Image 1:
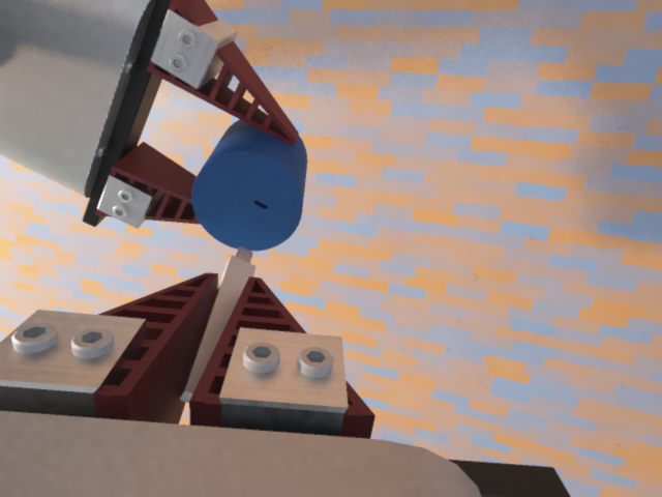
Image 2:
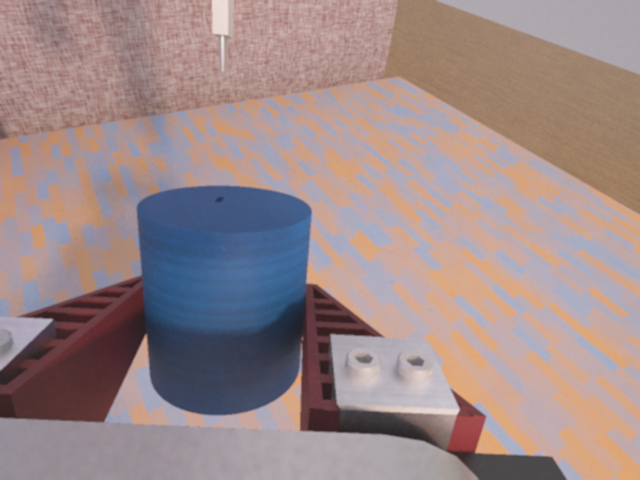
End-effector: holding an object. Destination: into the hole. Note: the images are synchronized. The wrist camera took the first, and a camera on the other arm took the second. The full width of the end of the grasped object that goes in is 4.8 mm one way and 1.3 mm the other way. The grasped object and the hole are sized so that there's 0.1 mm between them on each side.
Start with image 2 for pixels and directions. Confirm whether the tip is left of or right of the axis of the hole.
Right
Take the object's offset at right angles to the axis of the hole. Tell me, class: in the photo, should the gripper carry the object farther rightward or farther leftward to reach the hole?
It should carry it farther leftward.
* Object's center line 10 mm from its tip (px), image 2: (223, 20)
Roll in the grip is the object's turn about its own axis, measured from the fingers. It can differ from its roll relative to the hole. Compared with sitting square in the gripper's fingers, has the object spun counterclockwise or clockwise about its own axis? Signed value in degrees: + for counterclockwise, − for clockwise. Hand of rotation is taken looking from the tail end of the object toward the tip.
-24
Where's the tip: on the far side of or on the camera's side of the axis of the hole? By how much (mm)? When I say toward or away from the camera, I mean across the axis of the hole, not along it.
Camera's side, 0.5 mm
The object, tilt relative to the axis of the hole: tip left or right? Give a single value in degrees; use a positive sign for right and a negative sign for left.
0
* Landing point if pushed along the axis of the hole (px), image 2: (223, 200)
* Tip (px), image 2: (223, 72)
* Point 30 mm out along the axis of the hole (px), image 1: (247, 251)
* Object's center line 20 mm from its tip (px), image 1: (233, 293)
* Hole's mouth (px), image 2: (219, 199)
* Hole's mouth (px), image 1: (260, 204)
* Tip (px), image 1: (245, 250)
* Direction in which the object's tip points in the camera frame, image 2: [-0.08, 0.93, 0.35]
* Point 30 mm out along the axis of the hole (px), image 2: (218, 64)
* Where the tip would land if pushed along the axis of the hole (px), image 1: (258, 206)
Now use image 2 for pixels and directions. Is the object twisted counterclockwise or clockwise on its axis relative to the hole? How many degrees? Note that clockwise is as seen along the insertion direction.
Counterclockwise, 1°
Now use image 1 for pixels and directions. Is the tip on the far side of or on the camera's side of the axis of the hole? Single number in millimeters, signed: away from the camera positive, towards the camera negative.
0.9
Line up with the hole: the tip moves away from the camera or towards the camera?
Towards
